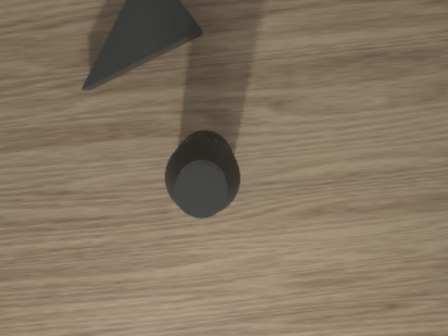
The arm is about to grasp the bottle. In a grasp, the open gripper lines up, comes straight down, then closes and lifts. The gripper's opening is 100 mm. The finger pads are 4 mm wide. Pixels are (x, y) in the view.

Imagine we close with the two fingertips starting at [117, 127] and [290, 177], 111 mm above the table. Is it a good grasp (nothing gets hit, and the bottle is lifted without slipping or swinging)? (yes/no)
no
